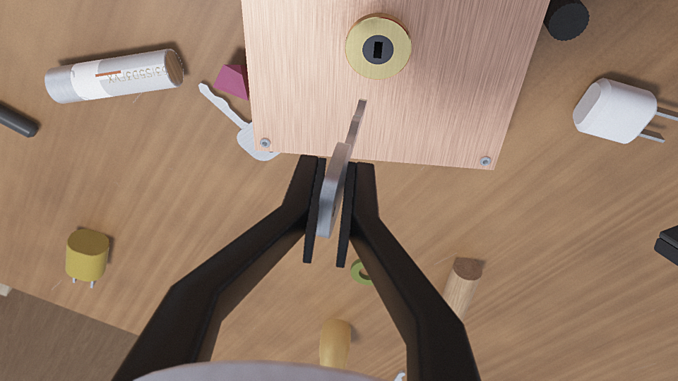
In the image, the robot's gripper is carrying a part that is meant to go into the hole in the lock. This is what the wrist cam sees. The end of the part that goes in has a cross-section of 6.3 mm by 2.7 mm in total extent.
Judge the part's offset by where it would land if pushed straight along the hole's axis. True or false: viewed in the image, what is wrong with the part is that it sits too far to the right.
False

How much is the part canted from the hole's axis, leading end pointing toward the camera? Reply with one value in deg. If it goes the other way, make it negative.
5

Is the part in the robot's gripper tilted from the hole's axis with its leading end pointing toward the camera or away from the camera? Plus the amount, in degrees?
Toward, 5°

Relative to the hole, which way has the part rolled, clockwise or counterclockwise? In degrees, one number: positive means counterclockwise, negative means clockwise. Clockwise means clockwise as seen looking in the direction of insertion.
-4

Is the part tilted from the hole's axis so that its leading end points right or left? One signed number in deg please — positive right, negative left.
8

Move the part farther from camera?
No

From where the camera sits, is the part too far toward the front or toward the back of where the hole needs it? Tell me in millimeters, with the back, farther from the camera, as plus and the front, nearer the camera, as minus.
+3.6 mm
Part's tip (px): [363, 101]
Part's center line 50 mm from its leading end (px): [329, 204]
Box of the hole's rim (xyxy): [373, 41, 383, 58]
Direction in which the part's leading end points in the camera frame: [0.22, -0.70, 0.68]
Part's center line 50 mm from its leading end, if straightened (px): [355, 197]
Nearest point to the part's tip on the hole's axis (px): [376, 92]
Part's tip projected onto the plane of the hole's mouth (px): [366, 58]
